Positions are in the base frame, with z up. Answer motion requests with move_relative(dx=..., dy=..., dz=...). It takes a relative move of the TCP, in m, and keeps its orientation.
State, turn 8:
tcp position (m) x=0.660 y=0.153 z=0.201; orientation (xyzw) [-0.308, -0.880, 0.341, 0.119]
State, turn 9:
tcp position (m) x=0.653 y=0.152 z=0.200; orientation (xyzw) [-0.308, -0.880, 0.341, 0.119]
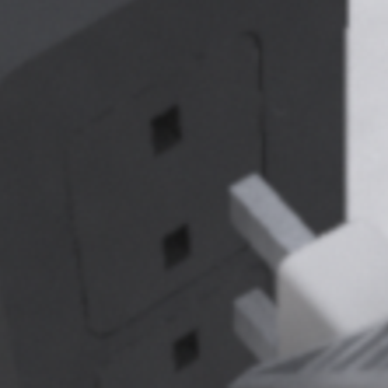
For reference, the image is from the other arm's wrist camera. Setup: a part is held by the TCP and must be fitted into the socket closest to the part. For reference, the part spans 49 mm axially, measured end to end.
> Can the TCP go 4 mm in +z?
move_relative(dx=0.000, dy=0.000, dz=0.004)
